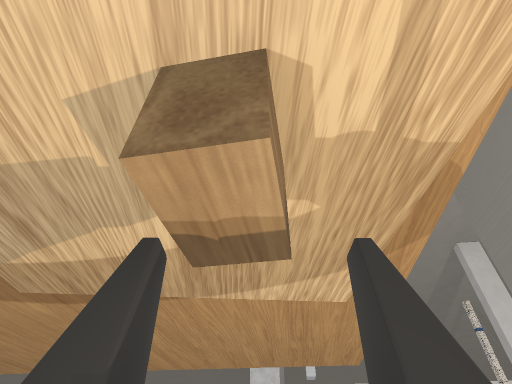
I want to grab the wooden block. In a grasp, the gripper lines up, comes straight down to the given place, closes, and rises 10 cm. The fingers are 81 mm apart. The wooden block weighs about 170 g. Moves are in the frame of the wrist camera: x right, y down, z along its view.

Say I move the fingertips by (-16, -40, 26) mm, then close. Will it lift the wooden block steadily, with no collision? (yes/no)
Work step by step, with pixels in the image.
Open fingertips: (148, 160) and (304, 160)
Their height above the table: 29 mm
Way in: clear.
The fingers overlap it by 39 mm from their tips.
Width at the pads: 57 mm
Once gripped, the pads press on it about 5° from head-on.
Weight: about 170 g
Center of mass: (227, 164), 3 mm horizontally from the middle of where it's gripped
The pads can hold that.
Answer: yes
